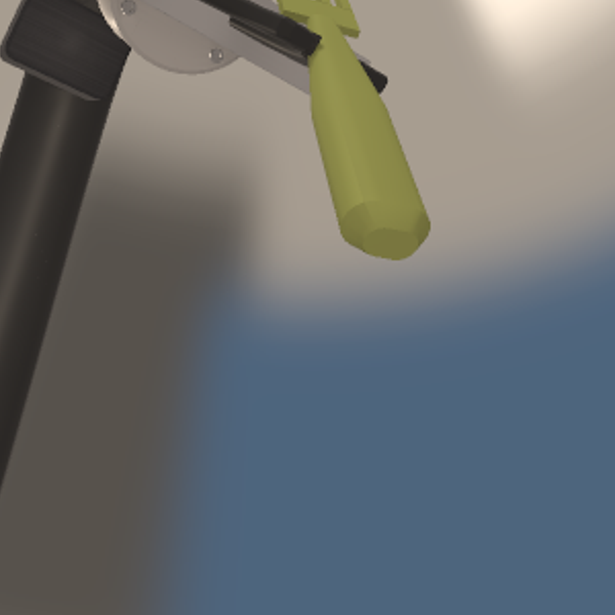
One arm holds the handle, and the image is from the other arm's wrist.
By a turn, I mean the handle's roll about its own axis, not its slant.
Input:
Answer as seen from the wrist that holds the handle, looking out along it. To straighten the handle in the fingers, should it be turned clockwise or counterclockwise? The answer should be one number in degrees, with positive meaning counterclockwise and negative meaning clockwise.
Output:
+16
